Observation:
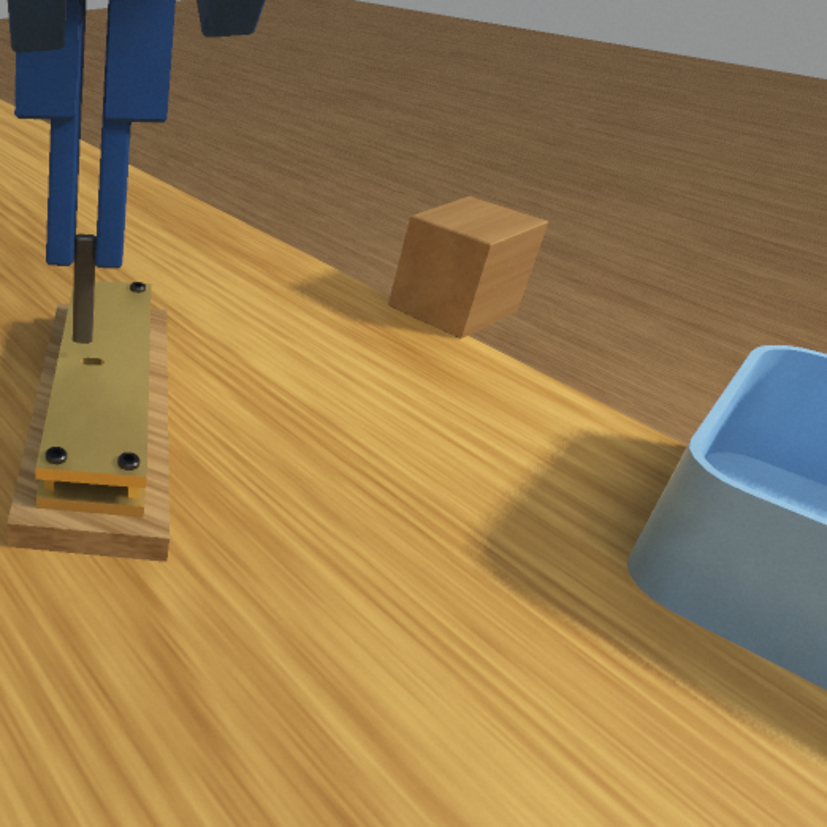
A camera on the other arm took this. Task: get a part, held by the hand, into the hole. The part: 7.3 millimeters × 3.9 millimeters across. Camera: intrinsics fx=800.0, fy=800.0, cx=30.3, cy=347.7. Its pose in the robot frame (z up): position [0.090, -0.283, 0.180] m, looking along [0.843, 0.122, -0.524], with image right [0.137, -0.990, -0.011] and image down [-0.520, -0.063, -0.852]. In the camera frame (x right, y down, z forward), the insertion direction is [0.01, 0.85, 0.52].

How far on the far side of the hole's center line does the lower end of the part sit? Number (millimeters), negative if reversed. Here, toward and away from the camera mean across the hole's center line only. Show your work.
Tip at (82, 341), hole at (92, 361)
Gap along the axis ≈ 7.0 mm
Pushed straight in, it lands at (82, 357)
Its miss has a component of 3.3 px away from the camera
Scale that way ≈ 1.49 px/mm
Offset = 3.3 / 1.49 = 2.2 mm
Answer: 2.2
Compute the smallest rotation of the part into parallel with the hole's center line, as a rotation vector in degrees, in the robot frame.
[0, 2, 0]
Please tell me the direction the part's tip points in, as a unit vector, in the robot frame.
[0.04, 0.00, -1.00]
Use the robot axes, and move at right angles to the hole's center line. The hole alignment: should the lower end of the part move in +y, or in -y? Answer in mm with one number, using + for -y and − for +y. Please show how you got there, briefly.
Move right ≈ 3.9 mm, along [0.06, -1.00, 0.00]
Move away from the camera ≈ -2.2 mm, along [1.00, 0.06, 0.00]
y: 3.9 × -1.0 + -2.2 × 0.06 = -4.0 mm
Answer: 4.0
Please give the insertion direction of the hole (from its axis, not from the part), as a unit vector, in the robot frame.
[0.00, 0.00, -1.00]
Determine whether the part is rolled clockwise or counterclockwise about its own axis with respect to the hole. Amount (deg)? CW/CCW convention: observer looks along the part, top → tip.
Hard to tell from this view: somewhere between 25° clockwise and 10° counterclockwise. I'd look again from closer, or from another side.
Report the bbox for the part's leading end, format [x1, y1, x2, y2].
[73, 338, 91, 343]
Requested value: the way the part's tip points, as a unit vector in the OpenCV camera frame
[0.01, 0.83, 0.56]
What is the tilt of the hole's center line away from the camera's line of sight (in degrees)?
58°
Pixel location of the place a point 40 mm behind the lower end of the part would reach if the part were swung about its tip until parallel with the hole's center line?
(85, 237)
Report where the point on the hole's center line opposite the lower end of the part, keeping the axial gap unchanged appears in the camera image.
(93, 344)
